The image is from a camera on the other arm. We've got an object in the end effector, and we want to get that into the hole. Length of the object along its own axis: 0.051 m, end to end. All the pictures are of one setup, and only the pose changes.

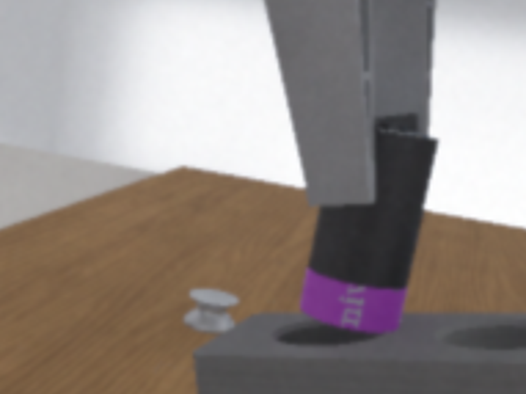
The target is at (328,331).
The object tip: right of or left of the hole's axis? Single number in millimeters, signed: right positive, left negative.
5.4
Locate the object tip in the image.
(348,317)
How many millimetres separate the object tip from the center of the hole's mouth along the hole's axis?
3.4 mm

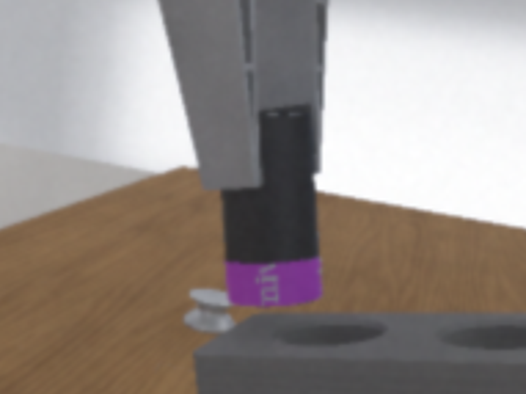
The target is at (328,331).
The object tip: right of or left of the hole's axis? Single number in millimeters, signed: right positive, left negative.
-13.6
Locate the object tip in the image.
(274,298)
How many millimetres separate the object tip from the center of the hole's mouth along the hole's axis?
8.5 mm

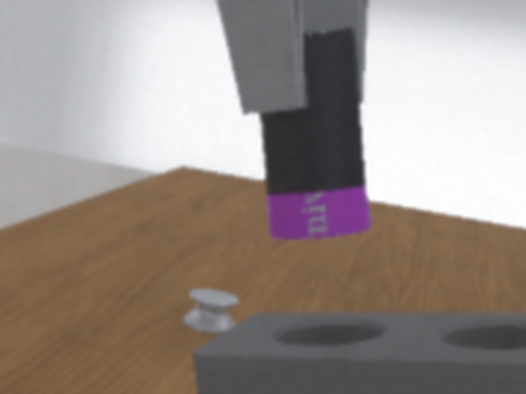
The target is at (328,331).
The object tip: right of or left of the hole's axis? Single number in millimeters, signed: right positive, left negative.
0.0
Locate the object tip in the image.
(320,232)
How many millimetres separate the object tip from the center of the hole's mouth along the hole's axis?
26.6 mm
